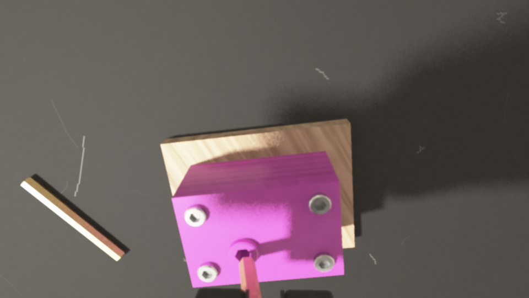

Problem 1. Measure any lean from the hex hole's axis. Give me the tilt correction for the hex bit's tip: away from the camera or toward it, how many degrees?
Toward the camera, 3°
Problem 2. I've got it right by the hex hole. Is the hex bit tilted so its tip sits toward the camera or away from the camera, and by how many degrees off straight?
Tip away from the camera, 3°
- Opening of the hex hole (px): [243, 255]
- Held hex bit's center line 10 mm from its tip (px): [250, 289]
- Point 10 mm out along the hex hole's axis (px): [240, 282]
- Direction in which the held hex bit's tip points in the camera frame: [-0.14, -0.31, 0.94]
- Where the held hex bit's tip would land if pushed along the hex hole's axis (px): [247, 257]
